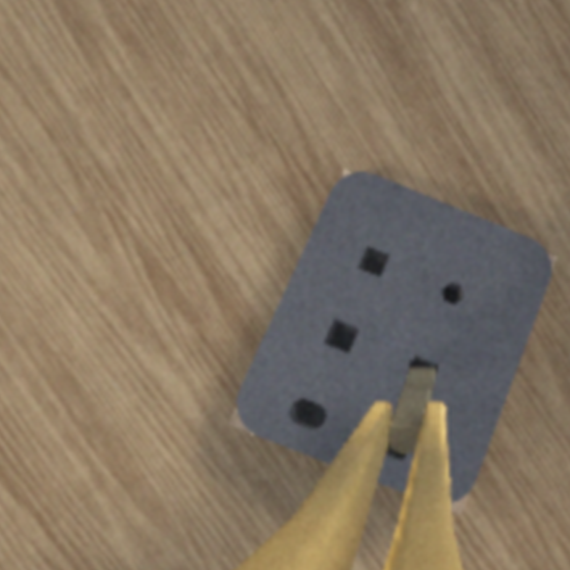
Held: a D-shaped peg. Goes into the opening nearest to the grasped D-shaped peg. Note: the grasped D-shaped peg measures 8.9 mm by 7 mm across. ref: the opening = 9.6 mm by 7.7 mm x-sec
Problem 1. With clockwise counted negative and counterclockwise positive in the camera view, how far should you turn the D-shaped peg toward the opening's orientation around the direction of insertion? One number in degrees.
-22°
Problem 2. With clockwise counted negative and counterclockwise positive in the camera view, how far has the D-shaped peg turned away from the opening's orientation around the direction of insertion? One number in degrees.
+22°
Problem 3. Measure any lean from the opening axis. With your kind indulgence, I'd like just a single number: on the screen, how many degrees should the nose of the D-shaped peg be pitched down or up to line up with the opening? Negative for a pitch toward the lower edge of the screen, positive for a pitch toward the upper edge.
-20°
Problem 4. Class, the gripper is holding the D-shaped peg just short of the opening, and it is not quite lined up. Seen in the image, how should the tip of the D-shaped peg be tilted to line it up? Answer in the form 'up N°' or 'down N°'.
down 20°
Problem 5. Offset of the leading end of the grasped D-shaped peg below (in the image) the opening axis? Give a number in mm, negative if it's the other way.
2.9
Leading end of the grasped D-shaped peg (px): (421, 375)
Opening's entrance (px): (422, 368)
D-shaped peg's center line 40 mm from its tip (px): (408, 424)
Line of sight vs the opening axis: 3 degrees
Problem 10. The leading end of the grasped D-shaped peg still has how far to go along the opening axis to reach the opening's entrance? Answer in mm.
Hard to tell when looking along the axis: roughly 13 to 37 mm. A look from the side would settle it.
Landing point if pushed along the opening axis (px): (419, 376)
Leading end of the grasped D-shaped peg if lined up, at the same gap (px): (424, 365)
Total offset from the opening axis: 3.1 mm
